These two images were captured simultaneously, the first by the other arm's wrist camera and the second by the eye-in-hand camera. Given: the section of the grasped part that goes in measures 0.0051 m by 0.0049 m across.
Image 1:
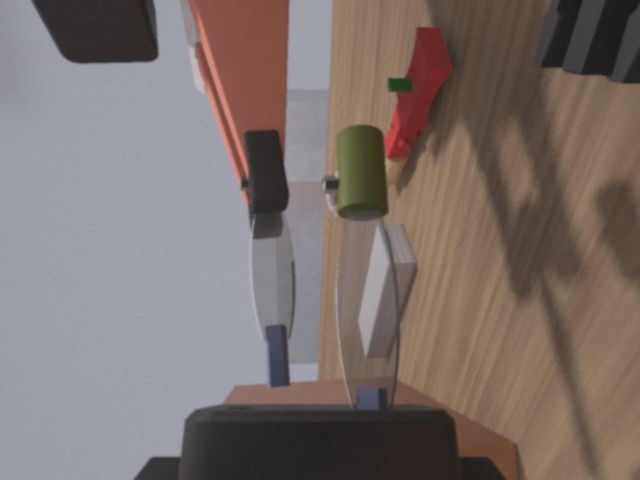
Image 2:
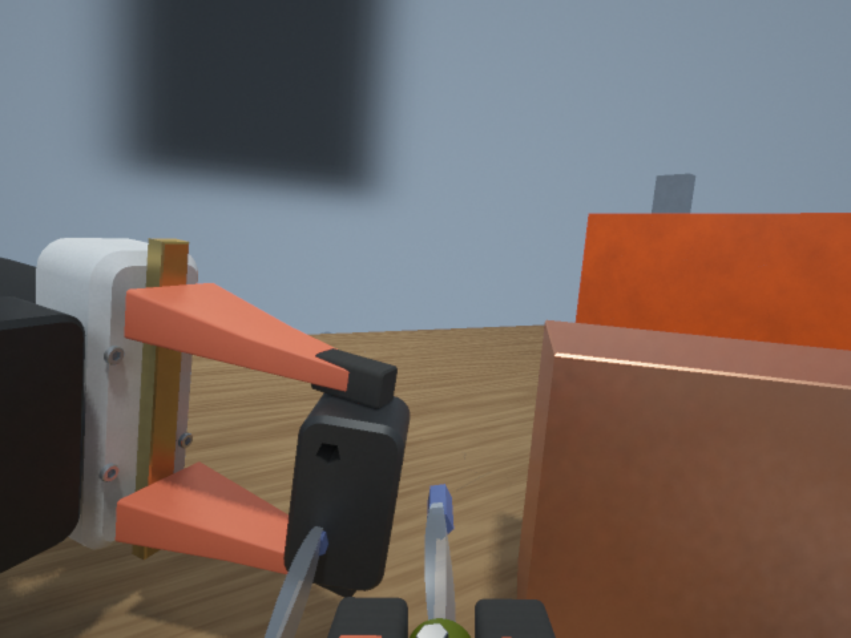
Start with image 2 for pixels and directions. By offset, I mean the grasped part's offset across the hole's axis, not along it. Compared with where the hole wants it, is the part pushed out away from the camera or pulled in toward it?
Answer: Pushed out

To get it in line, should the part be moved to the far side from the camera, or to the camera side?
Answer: To the camera side, 1 mm.

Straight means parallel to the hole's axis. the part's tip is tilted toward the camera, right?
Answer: no

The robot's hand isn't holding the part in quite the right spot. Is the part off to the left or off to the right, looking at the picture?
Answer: It's off to the right.

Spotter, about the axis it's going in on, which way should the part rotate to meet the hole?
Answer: Clockwise

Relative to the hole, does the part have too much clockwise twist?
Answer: No.

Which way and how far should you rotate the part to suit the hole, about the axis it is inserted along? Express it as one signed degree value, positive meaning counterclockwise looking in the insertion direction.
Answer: -17°
